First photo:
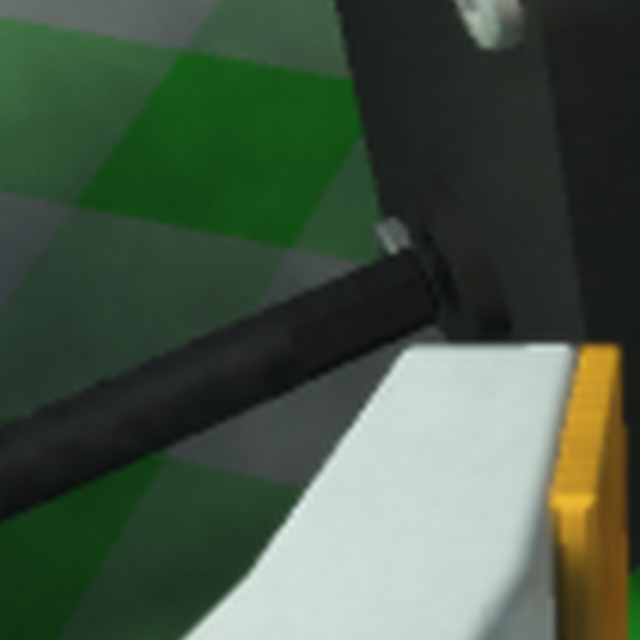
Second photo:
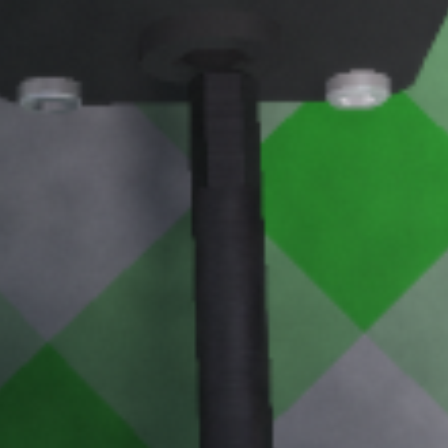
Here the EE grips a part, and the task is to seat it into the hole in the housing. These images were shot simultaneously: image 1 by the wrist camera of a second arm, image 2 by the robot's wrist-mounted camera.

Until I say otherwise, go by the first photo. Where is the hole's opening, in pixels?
(439, 270)
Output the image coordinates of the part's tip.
(424, 284)
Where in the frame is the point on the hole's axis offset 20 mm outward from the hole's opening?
(163, 394)
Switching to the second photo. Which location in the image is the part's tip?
(222, 77)
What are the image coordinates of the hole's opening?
(213, 61)
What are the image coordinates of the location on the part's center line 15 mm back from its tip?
(229, 253)
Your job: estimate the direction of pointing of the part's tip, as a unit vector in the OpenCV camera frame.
[-0.05, -0.96, 0.29]
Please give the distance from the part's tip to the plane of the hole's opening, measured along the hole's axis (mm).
1.5
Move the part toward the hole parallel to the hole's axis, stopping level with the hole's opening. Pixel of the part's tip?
(222, 60)
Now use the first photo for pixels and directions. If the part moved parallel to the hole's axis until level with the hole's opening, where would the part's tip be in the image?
(443, 275)
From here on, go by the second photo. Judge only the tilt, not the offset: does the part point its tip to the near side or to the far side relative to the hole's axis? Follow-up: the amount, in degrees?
0 deg
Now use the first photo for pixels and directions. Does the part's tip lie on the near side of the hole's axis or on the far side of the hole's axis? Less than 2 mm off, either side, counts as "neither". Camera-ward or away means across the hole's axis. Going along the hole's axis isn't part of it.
neither
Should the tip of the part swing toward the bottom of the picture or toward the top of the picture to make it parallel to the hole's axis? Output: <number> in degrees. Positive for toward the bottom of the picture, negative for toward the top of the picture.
0
